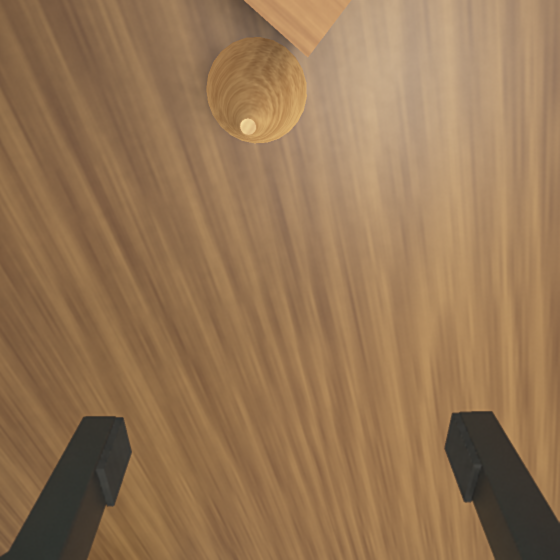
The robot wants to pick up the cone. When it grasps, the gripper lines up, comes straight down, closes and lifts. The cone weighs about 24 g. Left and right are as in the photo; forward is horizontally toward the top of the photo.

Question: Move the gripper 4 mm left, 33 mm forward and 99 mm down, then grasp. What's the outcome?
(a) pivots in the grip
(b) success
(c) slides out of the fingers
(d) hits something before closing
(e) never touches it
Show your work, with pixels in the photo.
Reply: Open fingertips: (175, 159) and (370, 156)
Their height above the table: 55 mm
Way in: clear.
Between the pads: nothing. They close 2 mm to the side of it.
Answer: e

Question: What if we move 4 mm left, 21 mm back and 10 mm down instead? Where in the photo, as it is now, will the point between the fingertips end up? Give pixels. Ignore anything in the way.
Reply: (272, 459)
